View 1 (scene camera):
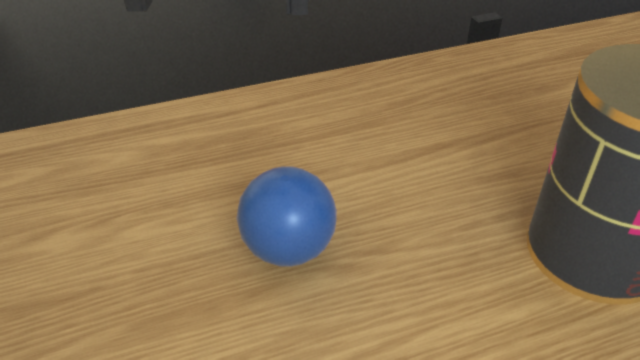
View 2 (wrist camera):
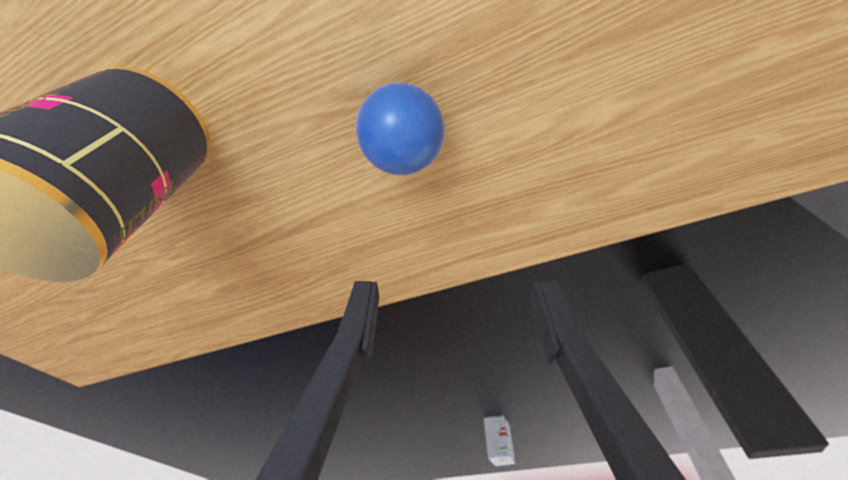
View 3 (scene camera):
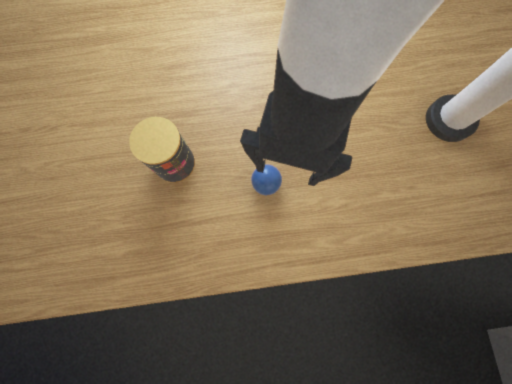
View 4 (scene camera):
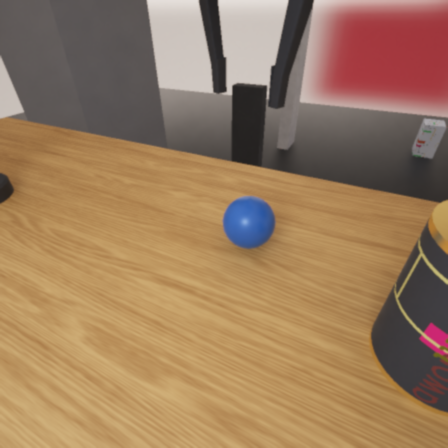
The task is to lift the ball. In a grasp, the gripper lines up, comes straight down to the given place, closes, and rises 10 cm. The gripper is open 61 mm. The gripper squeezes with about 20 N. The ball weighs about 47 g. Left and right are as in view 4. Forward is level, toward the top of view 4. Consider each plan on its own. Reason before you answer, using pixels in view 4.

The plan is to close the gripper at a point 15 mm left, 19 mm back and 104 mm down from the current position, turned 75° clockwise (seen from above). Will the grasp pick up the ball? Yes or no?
Open fingertips: [211, 225] and [244, 197]
Their height above the table: 32 mm
Way in: clear.
The fingers overlap it by 13 mm from their tips.
They meet a corner or a slope.
That's too steep for friction to hold.
Answer: No

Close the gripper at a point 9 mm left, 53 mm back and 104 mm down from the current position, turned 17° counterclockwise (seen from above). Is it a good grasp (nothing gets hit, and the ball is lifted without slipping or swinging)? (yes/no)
Open fingertips: [209, 220] and [265, 241]
Their height above the table: 32 mm
Way in: clear.
The fingers overlap it by 11 mm from their tips.
They meet a corner or a slope.
That's too steep for friction to hold.
Answer: no

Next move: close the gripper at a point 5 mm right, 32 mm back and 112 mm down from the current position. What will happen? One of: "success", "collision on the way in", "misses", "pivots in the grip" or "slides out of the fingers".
Open fingertips: [228, 211] and [271, 238]
Their height above the table: 25 mm
Way in: clear.
The fingers overlap it by 29 mm from their tips.
Width at the pads: 52 mm
Once gripped, the pads press on it head-on.
Weight: about 47 g
Center of mass: [248, 222], 1 mm horizontally from the middle of where it's gripped
The pads can hold that.
Answer: success

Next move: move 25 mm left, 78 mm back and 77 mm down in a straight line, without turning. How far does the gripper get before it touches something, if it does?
Path of the gripper's tip: [245, 98] to [217, 223]
Height above the table: 136 mm to 60 mm
Nothing is in the way.
Answer: All the way

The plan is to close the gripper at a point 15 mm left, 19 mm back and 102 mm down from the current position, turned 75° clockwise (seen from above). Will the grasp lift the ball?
Open fingertips: [211, 223] and [244, 195]
Their height above the table: 35 mm
Way in: clear.
The fingers overlap it by 11 mm from their tips.
They meet a corner or a slope.
That's too steep for friction to hold.
Answer: No
